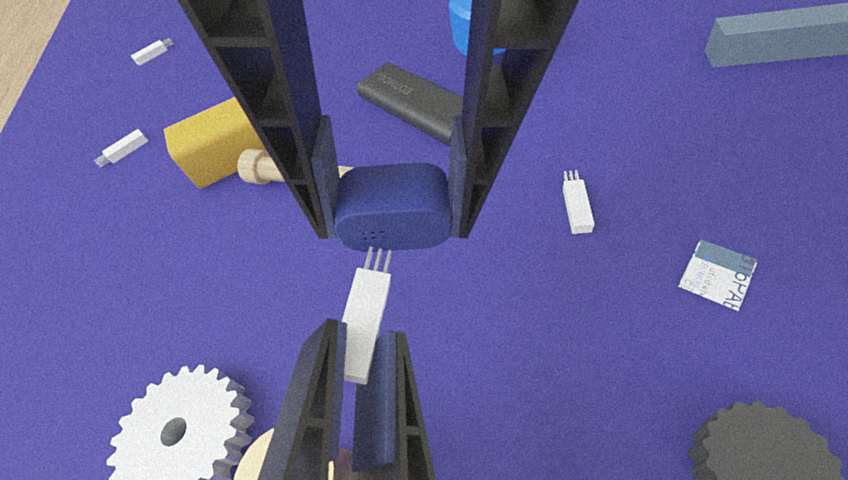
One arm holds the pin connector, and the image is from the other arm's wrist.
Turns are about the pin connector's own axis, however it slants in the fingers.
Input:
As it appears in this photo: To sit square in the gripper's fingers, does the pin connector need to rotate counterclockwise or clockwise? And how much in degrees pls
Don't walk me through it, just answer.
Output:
Clockwise, 25°
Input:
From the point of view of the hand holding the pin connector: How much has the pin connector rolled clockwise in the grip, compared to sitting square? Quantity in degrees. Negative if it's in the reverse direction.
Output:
-25
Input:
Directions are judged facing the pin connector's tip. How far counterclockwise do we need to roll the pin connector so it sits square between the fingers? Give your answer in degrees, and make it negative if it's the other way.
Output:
25
